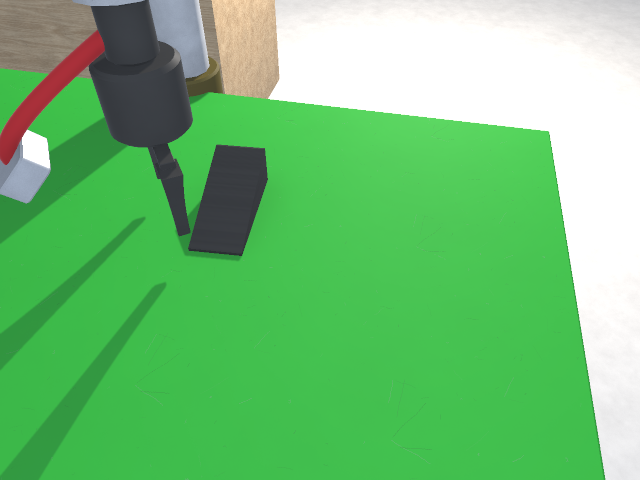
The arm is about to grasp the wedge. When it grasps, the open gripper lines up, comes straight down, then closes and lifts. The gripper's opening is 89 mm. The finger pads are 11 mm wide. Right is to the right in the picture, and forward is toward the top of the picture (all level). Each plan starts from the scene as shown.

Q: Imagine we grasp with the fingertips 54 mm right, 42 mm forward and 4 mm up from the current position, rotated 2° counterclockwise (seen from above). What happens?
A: It slips out of the fingers as they lift.

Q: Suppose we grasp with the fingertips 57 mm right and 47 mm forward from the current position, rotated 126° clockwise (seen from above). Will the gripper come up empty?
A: No

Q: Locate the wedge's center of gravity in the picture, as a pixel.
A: (233, 191)

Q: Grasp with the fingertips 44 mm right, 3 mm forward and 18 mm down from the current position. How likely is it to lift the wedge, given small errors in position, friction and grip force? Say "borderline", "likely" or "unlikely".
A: unlikely

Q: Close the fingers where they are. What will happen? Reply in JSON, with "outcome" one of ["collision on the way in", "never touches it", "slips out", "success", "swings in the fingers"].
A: {"outcome": "never touches it"}

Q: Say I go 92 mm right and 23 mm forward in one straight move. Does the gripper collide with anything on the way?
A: Yes.

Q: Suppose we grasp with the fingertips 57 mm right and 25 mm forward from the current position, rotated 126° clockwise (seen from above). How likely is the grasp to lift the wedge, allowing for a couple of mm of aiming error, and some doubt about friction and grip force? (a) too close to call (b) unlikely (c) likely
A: c

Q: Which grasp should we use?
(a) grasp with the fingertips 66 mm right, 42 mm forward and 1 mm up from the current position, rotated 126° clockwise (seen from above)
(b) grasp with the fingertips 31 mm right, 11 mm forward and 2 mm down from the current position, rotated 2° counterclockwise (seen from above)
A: (a)

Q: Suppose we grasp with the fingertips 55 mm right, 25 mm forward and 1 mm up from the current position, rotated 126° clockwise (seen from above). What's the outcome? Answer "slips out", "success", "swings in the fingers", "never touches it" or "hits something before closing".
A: success

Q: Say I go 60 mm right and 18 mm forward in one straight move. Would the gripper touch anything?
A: Yes.

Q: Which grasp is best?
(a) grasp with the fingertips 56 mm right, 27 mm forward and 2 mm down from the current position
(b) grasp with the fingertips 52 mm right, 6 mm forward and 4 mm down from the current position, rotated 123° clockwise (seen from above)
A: (b)

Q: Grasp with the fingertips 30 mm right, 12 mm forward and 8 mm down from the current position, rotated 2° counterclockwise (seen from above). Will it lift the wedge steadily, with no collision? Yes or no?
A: No

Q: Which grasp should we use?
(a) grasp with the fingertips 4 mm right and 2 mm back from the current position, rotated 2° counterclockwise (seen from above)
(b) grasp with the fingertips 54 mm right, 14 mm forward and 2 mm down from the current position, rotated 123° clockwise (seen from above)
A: (b)
